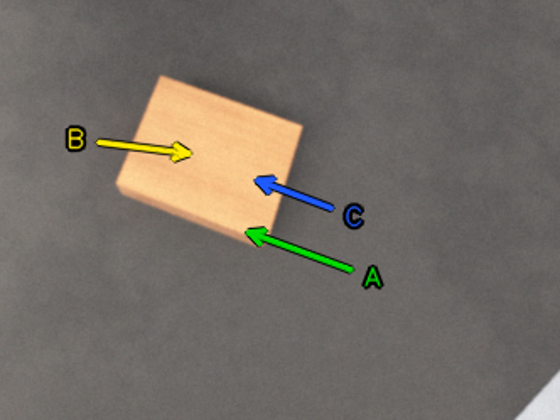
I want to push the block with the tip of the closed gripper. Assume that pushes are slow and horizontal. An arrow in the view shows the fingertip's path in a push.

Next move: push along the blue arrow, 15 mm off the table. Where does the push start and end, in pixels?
From [331, 208] to [258, 180]

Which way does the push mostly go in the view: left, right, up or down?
left

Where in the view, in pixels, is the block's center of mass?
[209, 160]

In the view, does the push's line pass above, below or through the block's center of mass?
Through it

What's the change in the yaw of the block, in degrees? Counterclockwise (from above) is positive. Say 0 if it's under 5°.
0
